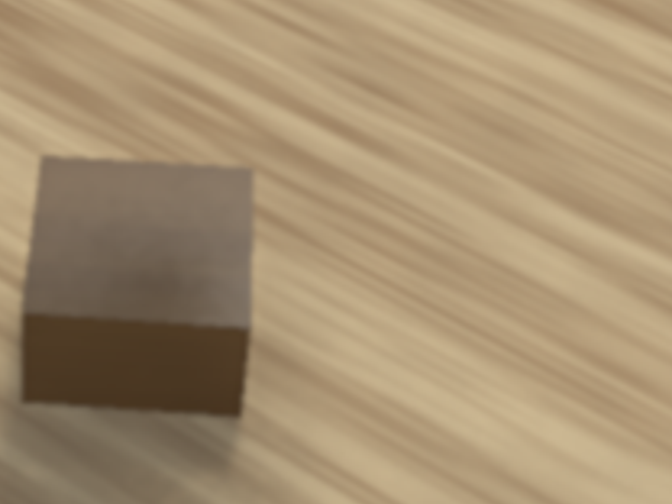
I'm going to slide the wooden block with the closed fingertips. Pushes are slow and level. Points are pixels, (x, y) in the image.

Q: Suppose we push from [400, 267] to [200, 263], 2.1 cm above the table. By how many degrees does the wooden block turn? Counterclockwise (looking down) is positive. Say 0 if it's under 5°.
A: 0
